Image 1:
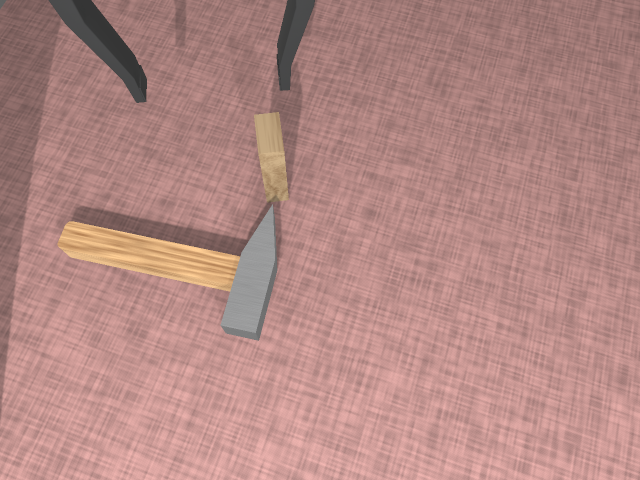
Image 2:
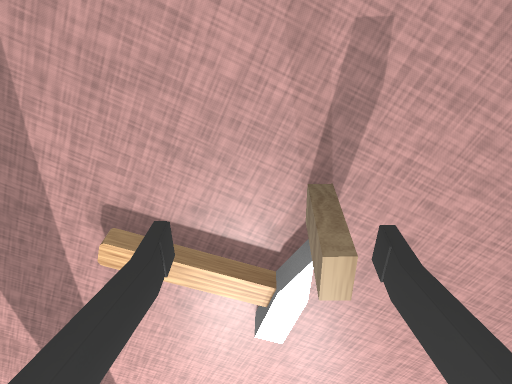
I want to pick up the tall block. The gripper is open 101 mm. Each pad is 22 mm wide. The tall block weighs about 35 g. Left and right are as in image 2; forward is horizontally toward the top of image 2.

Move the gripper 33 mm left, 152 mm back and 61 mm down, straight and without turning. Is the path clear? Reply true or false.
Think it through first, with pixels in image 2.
Path of the gripper's tip: (273, 240) to (230, 331)
Height above the table: 97 mm to 36 mm
After 36 mm, a finger hits the tall block at (350, 258).
Answer: false

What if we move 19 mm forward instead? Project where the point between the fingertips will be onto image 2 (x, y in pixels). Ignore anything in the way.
(274, 208)

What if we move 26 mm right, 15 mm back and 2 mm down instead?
(322, 261)
